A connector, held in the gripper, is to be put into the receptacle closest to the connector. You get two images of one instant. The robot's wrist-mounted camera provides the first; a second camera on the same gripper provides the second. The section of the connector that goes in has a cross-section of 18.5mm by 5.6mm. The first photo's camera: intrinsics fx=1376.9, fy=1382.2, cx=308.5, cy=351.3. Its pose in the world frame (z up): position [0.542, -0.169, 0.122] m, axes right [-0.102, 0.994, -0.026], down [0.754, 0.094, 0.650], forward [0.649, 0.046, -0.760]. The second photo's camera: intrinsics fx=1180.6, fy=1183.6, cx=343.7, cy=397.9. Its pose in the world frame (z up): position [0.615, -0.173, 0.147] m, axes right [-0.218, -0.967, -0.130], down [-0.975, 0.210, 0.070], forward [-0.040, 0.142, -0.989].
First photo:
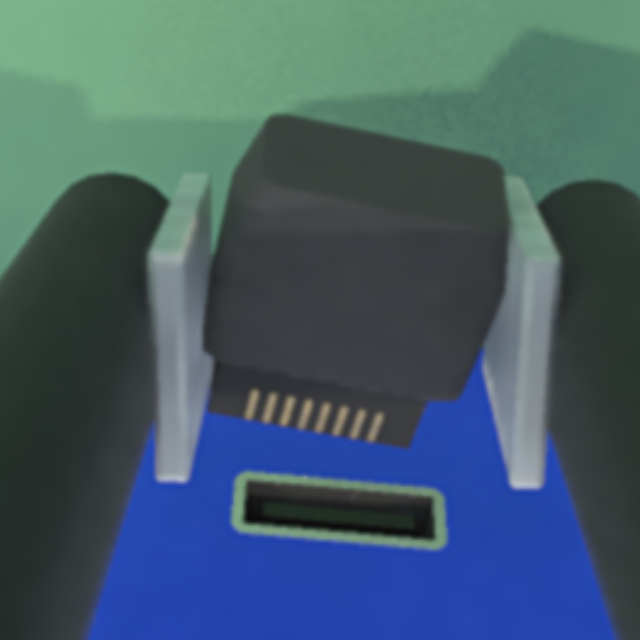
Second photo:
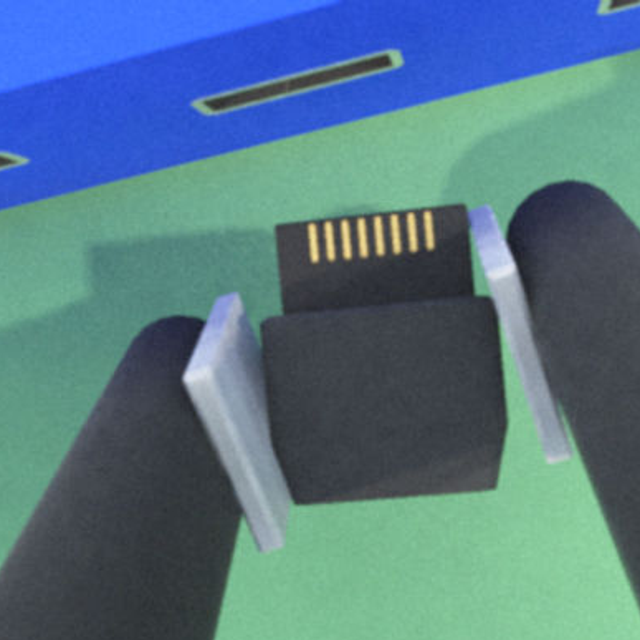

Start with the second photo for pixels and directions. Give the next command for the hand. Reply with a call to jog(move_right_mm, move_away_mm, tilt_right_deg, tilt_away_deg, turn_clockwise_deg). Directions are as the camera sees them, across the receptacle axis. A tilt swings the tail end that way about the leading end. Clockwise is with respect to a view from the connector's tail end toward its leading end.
jog(-4.2, 2.4, 7, 1, 0)
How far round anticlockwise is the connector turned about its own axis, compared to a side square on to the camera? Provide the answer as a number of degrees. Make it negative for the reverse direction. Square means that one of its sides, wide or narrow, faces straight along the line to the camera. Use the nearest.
+5.8
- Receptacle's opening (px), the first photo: [339, 510]
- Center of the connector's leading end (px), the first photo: [309, 410]
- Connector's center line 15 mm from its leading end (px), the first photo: [349, 287]
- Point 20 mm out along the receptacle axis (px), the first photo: [365, 357]
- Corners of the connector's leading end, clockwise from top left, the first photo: [211, 370], [407, 407], [408, 451], [205, 414]
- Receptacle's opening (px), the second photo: [298, 83]
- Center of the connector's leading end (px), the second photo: [372, 216]
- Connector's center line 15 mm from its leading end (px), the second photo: [386, 370]
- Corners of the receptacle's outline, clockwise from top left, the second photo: [199, 101], [388, 52], [394, 65], [214, 112]
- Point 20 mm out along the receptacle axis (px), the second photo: [342, 281]
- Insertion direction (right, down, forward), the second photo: [-0.22, -0.98, -0.04]
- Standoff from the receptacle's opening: 14.7 mm
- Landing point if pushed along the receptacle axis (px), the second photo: [339, 68]
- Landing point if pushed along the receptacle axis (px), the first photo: [293, 520]
